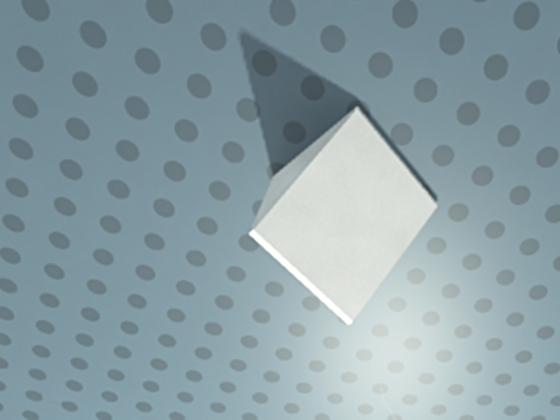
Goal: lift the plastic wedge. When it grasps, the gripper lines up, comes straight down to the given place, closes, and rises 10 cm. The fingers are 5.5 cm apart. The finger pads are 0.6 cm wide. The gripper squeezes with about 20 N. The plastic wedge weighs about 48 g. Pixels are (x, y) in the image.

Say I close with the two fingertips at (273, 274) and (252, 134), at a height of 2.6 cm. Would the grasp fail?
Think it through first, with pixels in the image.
Way in: clear.
The fingers overlap it by 1.9 cm from their tips.
They only catch its edge, so the first finger pushes it aside.
Answer: Yes
